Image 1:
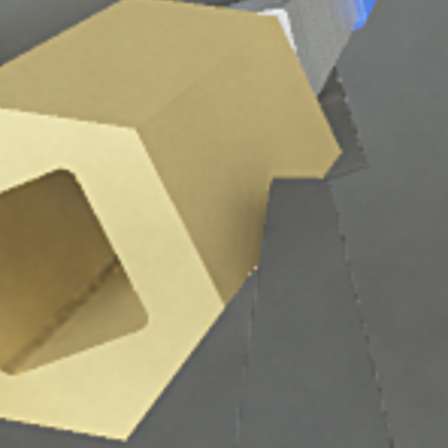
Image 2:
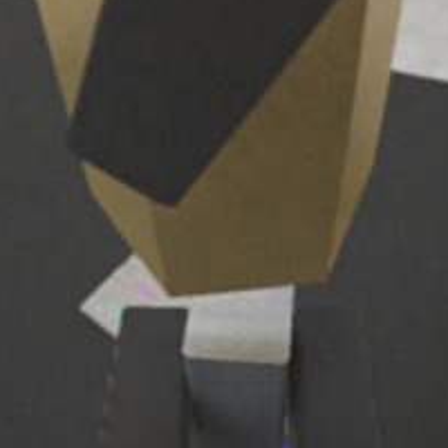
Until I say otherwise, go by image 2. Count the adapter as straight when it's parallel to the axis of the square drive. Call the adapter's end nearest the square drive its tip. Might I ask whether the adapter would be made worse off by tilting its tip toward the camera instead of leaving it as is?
No
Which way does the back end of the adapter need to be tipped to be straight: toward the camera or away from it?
The back end needs to be tipped away from the camera.
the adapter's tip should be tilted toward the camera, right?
yes
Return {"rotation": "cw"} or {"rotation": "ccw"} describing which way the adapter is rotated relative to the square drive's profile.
{"rotation": "ccw"}
